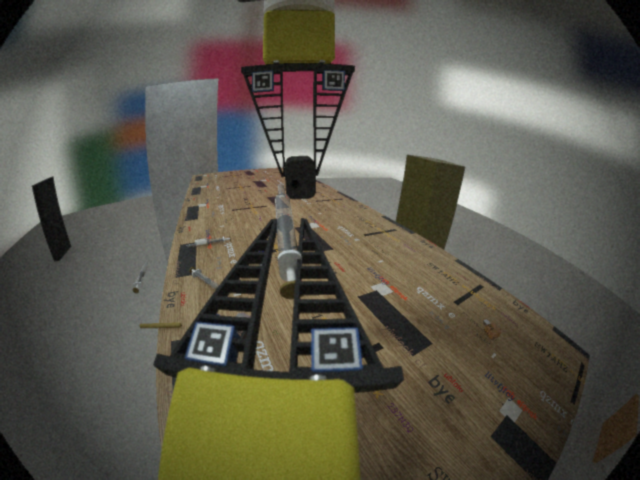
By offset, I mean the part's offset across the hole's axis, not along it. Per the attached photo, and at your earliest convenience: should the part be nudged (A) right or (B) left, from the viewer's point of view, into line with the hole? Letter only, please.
A

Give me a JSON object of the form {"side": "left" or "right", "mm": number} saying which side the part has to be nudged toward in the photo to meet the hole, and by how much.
{"side": "right", "mm": 11.1}

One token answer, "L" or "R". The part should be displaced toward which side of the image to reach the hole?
R

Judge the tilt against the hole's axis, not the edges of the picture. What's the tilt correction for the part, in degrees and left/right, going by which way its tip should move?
3° right

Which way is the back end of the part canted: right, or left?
It's canted right.

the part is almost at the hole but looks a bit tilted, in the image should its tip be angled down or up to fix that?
its tip should be angled down.

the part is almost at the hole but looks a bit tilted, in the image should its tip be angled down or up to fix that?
its tip should be angled down.
